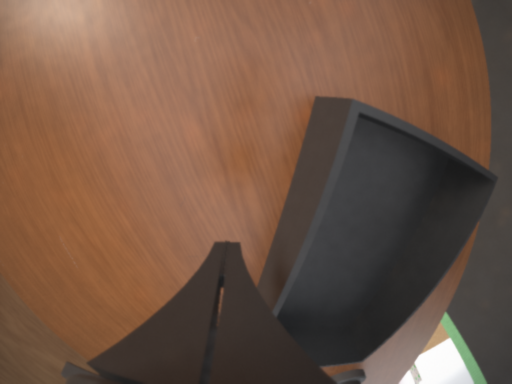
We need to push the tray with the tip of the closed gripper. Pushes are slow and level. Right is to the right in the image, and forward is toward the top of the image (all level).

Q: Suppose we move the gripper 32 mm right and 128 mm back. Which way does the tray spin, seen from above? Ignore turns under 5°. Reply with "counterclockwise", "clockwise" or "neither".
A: counterclockwise
